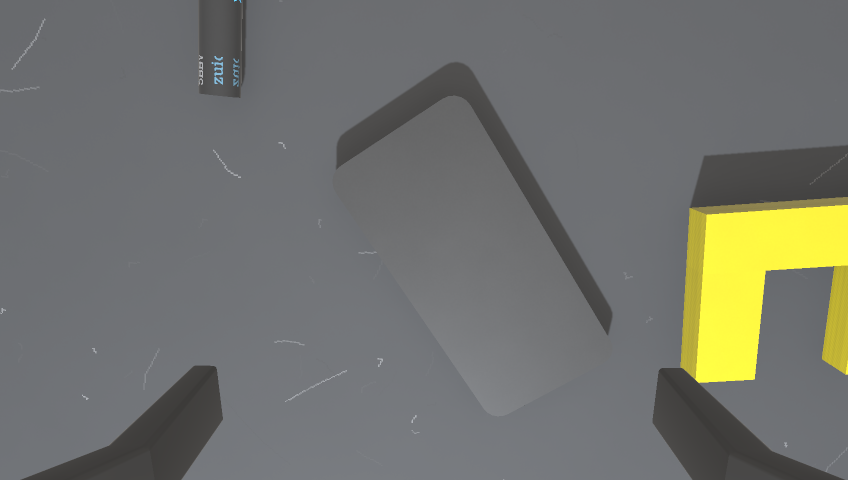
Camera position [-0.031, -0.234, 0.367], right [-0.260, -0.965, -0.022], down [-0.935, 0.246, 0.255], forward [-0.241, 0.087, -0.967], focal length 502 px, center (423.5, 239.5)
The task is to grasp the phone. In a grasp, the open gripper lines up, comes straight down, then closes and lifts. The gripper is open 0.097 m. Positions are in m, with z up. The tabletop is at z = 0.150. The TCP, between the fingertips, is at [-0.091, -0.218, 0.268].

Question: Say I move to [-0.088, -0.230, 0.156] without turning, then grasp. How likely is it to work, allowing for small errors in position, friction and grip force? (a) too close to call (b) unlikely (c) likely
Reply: a

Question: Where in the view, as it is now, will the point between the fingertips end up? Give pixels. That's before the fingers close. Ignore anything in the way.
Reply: [459, 241]
